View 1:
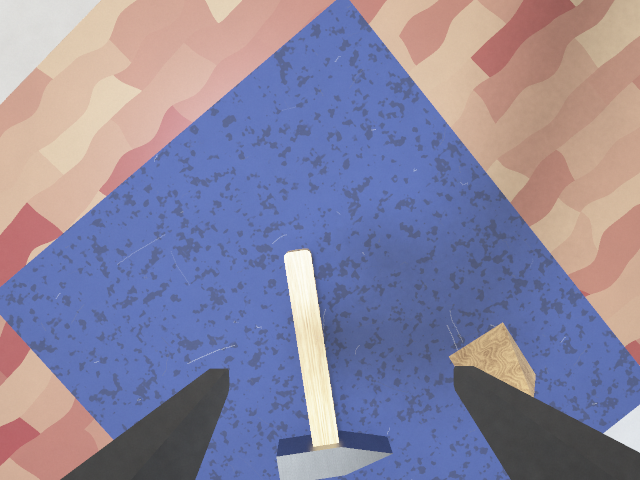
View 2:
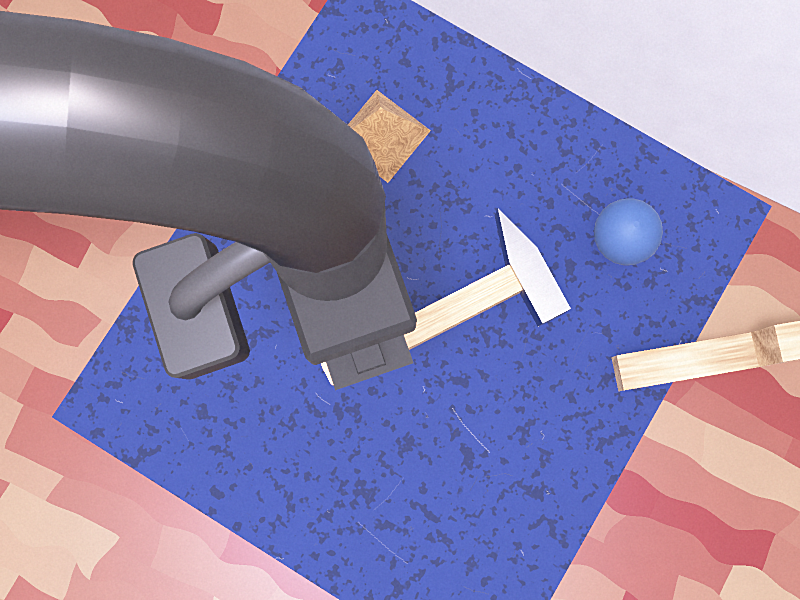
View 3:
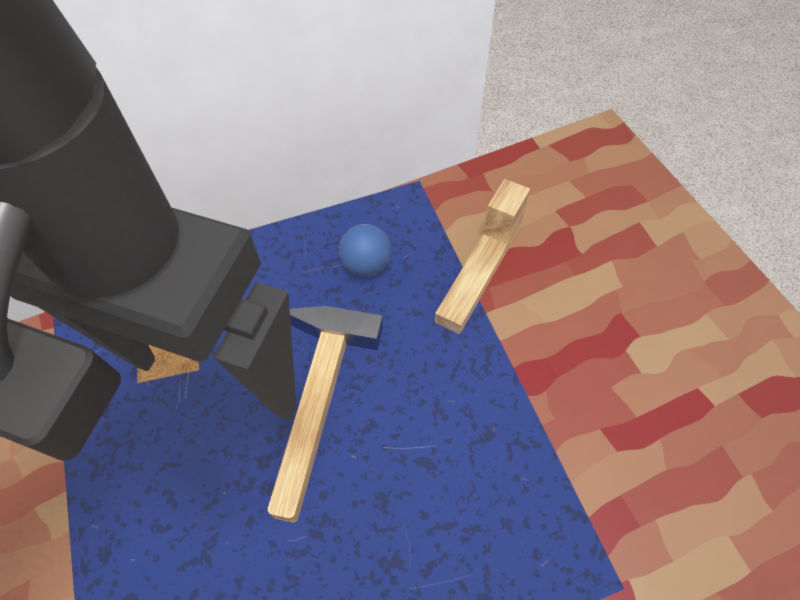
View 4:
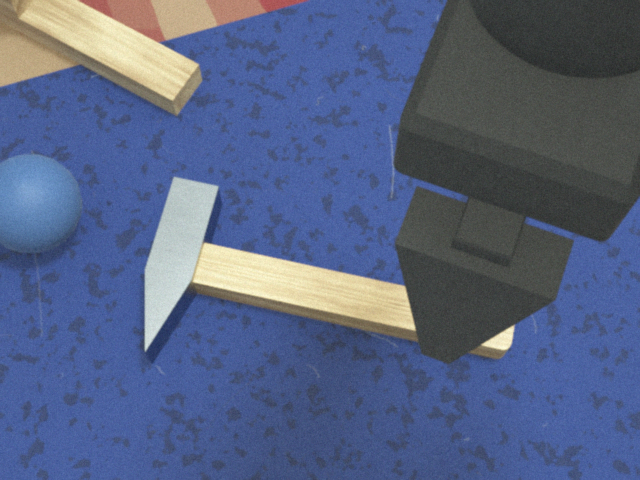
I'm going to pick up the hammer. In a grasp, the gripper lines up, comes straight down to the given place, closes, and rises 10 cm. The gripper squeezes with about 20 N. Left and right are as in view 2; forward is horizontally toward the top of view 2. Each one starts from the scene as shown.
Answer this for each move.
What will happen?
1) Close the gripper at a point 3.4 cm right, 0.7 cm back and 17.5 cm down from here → It swings in the fingers, since they grip too far from its center of mass.
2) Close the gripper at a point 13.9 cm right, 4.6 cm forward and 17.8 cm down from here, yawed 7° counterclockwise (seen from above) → A finger hits the hammer on the way in.
